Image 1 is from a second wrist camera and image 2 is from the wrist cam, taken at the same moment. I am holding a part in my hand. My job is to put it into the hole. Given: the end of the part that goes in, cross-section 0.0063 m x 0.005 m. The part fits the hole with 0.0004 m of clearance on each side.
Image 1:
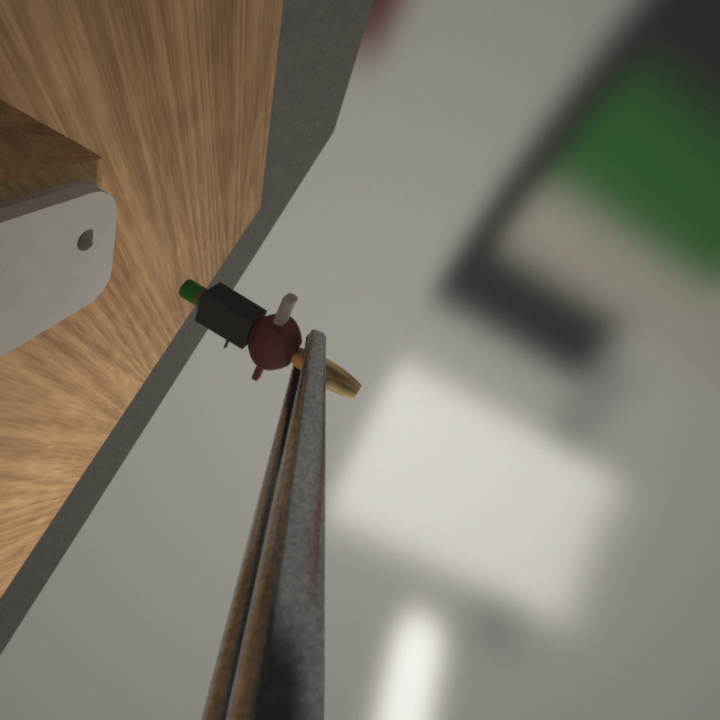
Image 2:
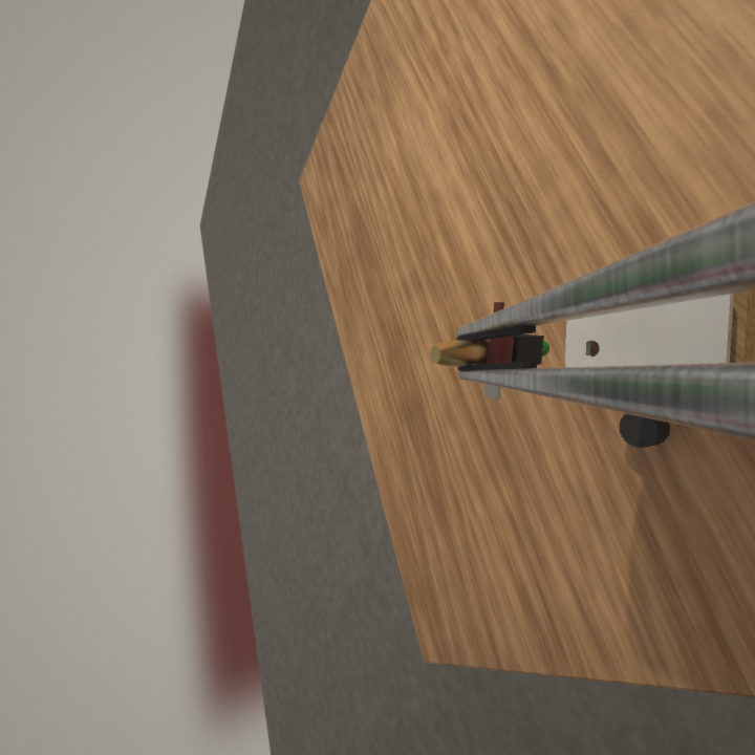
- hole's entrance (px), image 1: (86, 240)
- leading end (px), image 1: (185, 287)
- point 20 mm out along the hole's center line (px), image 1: (147, 276)
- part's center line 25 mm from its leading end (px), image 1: (254, 329)
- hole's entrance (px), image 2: (591, 348)
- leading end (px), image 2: (542, 348)
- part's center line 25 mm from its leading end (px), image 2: (506, 350)
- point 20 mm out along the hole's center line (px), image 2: (566, 348)
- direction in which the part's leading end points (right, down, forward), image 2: [0.77, -0.07, 0.63]
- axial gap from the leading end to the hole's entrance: 30.1 mm
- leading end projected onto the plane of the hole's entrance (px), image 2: (581, 349)
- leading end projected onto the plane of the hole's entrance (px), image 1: (97, 235)

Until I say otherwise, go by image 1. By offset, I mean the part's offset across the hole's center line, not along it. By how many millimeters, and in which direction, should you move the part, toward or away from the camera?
2.9 mm toward the camera

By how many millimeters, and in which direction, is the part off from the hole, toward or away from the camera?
2.9 mm away from the camera

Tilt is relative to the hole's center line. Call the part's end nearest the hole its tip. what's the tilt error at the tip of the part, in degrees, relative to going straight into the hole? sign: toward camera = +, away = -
-3.8°

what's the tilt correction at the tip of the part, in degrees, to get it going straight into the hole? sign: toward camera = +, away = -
+3.8°
